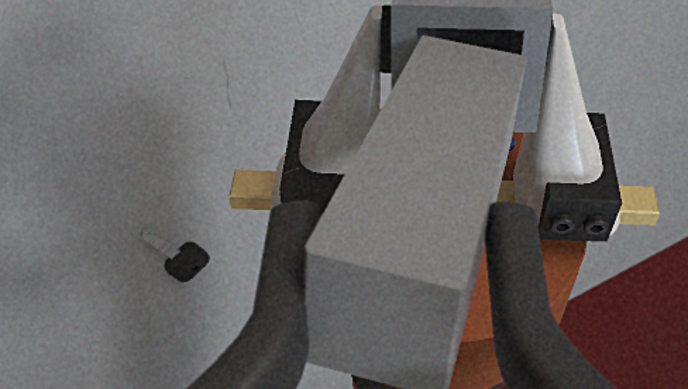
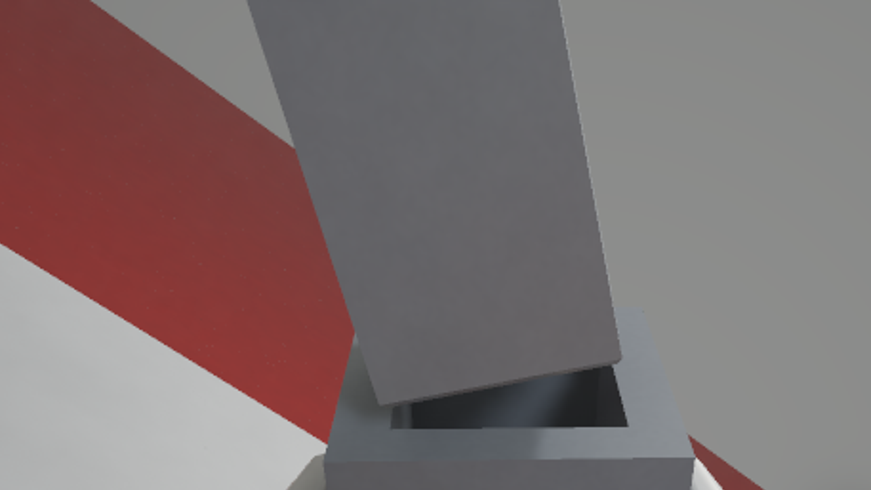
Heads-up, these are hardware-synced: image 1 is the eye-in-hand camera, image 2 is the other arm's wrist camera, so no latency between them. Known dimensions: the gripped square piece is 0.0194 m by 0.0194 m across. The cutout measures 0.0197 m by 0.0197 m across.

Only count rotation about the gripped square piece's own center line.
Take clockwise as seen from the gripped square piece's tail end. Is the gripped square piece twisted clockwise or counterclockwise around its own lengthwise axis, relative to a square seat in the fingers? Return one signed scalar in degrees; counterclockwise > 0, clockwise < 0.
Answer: -5.1

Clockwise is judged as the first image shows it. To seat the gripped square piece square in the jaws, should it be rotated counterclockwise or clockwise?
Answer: counterclockwise

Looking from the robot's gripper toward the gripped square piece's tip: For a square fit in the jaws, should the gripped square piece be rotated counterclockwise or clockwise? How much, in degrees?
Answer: 5.1° counterclockwise

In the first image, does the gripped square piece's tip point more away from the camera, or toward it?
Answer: away

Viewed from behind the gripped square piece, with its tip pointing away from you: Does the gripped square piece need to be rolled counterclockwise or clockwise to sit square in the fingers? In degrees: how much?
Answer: 5.1° counterclockwise
